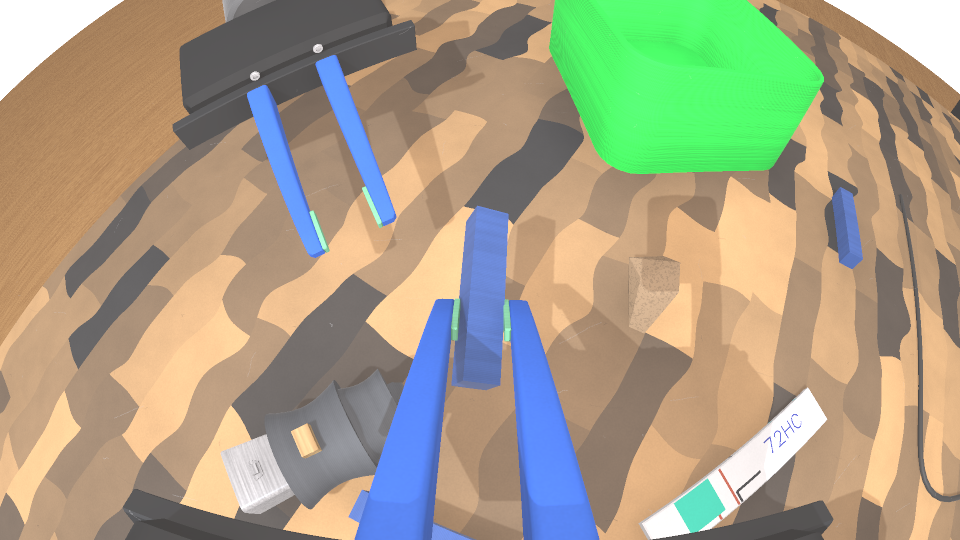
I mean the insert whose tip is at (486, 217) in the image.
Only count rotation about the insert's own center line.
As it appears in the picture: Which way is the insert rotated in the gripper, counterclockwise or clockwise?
Clockwise

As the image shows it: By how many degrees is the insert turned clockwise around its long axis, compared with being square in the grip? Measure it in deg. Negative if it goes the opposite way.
20

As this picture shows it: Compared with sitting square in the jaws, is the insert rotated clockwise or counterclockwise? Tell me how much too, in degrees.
Clockwise, 20 deg
